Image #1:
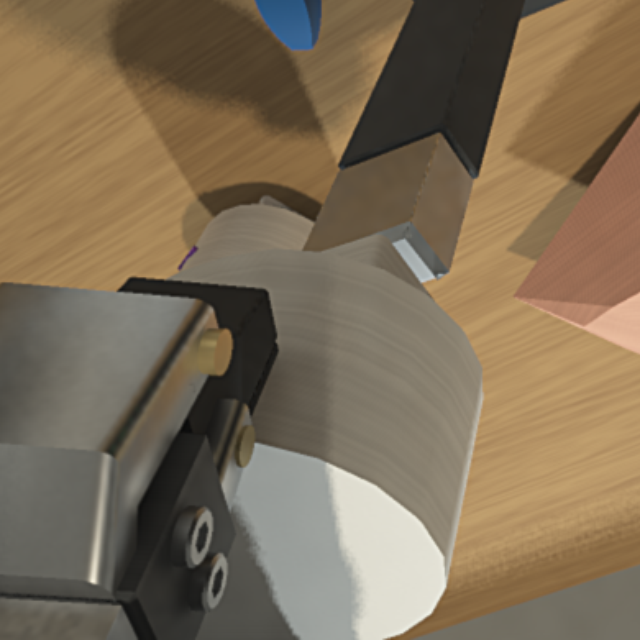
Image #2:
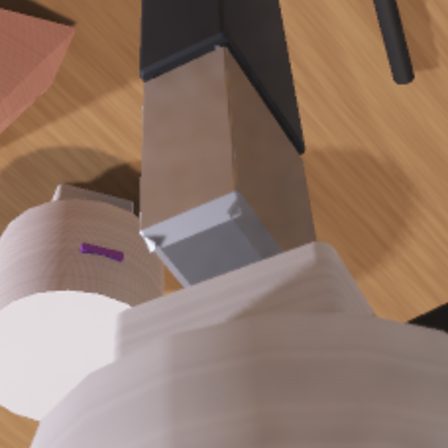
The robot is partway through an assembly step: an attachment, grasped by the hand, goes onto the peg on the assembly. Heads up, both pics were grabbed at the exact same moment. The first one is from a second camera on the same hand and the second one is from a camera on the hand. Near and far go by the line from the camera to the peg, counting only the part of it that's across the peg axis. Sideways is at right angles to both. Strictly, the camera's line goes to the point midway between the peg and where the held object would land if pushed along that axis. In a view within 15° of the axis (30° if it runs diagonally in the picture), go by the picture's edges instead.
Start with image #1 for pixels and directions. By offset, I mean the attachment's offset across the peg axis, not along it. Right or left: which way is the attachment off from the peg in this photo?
It's off to the left.
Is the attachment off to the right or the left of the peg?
It's off to the left.
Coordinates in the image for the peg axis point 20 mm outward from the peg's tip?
(342, 351)
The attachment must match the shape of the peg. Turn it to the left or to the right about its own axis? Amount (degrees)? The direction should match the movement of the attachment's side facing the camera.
Left, 2°
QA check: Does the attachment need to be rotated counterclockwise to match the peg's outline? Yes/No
Yes
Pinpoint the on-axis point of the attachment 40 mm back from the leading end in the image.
(253, 507)
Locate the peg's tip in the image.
(370, 274)
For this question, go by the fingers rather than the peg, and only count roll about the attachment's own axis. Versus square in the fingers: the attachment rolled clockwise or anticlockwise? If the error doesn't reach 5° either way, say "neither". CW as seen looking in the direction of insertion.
Anticlockwise
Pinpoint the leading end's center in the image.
(331, 311)
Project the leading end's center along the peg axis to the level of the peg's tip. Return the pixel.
(353, 255)
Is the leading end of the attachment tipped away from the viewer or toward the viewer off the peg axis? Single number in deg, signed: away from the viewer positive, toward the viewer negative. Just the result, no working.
0
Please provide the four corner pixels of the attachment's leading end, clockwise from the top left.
(197, 289), (384, 230), (459, 332), (285, 381)
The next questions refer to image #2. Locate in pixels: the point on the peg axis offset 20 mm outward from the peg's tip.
(250, 433)
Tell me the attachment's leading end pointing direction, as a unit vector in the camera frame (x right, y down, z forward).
[0.00, -0.53, 0.85]
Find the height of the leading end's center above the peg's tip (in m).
0.015 m
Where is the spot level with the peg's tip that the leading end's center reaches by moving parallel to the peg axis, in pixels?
(275, 271)
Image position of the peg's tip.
(238, 287)
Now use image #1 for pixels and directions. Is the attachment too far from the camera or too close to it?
Too close to the camera, by 3 mm.
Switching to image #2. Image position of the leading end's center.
(288, 376)
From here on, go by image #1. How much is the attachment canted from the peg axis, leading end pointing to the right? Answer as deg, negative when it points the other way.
0
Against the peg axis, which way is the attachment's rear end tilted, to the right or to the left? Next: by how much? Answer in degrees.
0°
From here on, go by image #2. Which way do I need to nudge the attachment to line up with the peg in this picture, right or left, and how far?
Left, 5 mm
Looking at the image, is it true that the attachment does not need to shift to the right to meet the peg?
Yes
